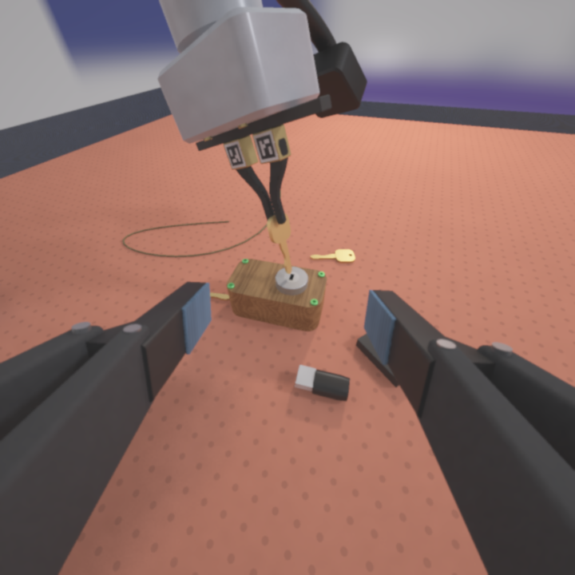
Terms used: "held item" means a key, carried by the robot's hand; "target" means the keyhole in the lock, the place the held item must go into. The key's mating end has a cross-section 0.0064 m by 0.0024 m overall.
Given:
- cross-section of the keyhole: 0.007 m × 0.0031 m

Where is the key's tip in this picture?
[289, 273]
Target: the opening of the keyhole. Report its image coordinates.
[291, 277]
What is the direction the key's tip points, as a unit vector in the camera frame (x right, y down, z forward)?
[0.21, 0.88, 0.43]
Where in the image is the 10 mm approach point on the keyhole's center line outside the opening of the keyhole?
[291, 267]
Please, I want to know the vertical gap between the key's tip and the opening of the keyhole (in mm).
3.6 mm
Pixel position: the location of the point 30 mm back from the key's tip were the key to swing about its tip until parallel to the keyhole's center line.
[289, 242]
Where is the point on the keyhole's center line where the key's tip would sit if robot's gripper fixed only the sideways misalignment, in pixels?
[291, 273]
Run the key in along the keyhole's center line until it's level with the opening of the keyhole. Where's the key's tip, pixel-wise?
[289, 276]
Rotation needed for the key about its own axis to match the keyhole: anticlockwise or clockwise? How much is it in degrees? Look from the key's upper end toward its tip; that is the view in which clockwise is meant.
Hard to tell from this view: probably between 5° anticlockwise and 48° anticlockwise. I'd look again from closer, or from another side.
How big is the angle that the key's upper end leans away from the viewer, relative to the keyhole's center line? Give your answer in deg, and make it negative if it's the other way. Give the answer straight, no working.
18
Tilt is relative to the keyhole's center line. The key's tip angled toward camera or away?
toward
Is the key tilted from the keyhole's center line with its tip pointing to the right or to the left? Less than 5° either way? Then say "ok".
Right
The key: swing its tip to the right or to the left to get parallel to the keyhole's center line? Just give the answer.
Left
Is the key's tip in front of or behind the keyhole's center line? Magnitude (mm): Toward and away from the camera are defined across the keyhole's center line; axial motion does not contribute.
Behind, 0.4 mm
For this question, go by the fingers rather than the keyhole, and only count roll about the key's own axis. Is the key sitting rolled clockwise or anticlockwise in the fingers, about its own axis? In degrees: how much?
Unclear from this view: somewhere between 6° clockwise and 37° anticlockwise. I'd look again from closer, or from another side.
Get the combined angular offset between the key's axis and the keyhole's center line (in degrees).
21°
